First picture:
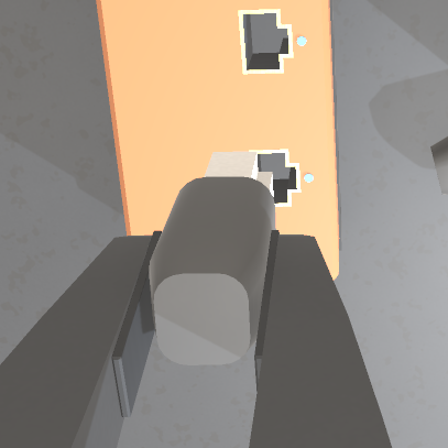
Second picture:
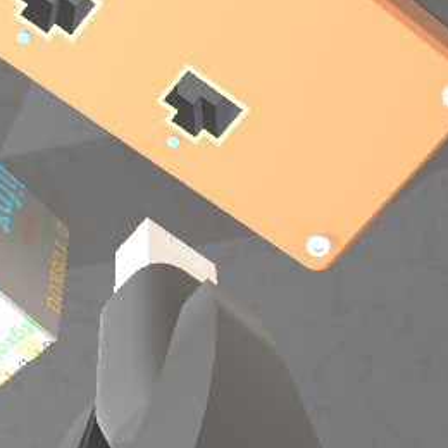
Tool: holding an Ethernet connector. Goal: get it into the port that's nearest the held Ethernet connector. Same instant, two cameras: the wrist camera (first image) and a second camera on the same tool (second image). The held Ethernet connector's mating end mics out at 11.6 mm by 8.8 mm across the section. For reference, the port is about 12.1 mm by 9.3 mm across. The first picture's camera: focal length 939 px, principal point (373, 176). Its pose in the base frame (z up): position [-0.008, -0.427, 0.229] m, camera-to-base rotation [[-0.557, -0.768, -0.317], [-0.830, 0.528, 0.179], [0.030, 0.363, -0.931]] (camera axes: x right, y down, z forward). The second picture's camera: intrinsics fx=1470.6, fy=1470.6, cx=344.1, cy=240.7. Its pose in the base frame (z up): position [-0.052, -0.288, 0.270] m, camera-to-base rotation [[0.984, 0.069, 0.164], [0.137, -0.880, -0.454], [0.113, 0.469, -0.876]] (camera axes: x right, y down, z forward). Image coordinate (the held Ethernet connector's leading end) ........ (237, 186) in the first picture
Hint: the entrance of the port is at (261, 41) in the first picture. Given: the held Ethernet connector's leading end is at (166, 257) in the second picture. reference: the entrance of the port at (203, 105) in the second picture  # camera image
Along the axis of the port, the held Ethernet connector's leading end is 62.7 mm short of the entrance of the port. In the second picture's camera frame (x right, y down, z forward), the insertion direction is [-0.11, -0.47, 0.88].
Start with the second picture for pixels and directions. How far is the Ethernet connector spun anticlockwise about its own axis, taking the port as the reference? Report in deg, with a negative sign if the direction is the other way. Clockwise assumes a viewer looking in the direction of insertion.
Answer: -2

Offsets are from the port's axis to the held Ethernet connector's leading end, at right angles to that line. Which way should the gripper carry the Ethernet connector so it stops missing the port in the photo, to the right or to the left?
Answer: It should carry it to the right.

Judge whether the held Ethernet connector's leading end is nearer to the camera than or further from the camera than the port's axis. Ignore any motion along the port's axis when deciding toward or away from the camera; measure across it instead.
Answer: nearer

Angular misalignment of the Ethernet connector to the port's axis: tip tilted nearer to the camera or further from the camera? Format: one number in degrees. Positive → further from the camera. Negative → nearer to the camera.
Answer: -1
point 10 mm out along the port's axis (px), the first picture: (257, 53)
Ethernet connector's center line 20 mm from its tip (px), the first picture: (223, 241)
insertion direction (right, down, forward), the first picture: [-0.03, -0.36, 0.93]
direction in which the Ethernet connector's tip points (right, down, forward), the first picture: [-0.04, -0.35, 0.94]
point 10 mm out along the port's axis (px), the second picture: (205, 128)
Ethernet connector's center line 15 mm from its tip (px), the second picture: (167, 317)
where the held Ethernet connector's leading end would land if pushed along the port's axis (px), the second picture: (163, 82)
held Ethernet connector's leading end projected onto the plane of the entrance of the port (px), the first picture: (267, 78)
